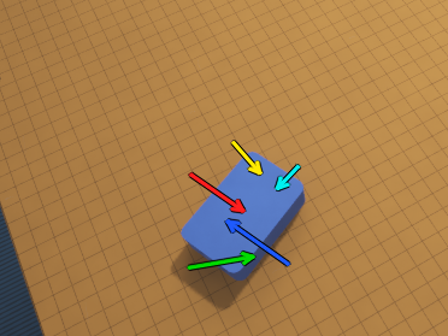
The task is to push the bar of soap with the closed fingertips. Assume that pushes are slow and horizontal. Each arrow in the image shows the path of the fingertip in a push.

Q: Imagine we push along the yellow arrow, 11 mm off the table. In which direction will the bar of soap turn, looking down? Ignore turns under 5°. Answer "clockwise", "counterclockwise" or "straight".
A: clockwise
